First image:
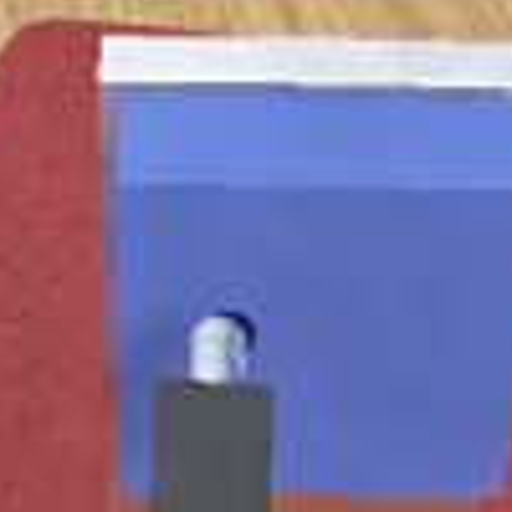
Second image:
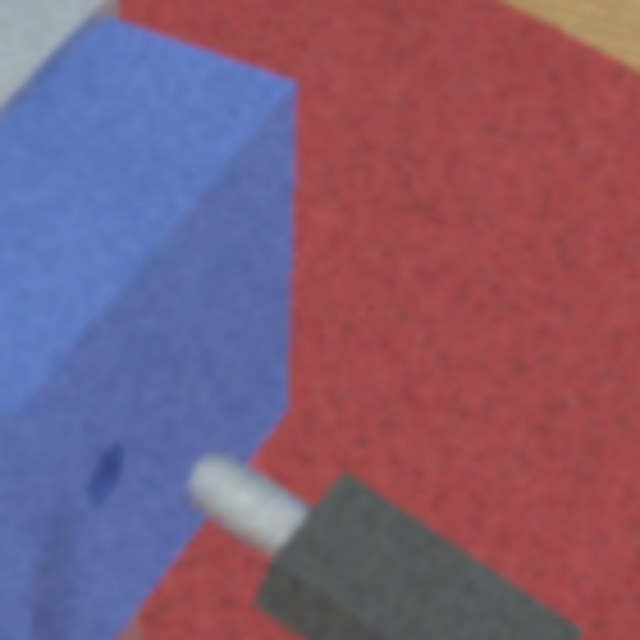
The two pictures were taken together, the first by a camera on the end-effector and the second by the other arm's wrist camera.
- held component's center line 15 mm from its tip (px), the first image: [212, 436]
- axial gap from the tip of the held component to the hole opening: 10.7 mm
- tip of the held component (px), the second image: [199, 472]
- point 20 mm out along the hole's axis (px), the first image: [236, 441]
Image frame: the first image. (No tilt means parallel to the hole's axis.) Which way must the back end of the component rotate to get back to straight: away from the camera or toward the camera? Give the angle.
Toward the camera, 12°
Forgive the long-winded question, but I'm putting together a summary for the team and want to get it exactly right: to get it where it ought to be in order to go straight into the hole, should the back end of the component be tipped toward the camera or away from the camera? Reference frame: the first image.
Toward
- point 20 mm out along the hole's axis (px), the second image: [301, 559]
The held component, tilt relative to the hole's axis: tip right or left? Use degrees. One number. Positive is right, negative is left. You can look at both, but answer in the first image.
4
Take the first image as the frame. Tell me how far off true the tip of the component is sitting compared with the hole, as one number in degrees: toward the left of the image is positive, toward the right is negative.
-4°
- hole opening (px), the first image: [230, 334]
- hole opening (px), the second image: [106, 474]
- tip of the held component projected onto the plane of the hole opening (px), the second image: [92, 427]
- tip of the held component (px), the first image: [218, 330]
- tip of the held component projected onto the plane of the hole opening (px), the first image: [215, 276]
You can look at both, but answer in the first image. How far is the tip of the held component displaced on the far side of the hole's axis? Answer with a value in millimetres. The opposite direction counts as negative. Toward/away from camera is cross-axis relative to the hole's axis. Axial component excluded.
-8.3
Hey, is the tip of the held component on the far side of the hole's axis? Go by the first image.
no
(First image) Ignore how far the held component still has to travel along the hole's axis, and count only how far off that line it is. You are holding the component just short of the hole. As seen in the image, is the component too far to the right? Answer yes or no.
No
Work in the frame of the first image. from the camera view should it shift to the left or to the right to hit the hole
to the right
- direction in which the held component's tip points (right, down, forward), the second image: [-0.80, -0.53, 0.27]
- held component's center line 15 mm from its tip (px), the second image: [343, 568]
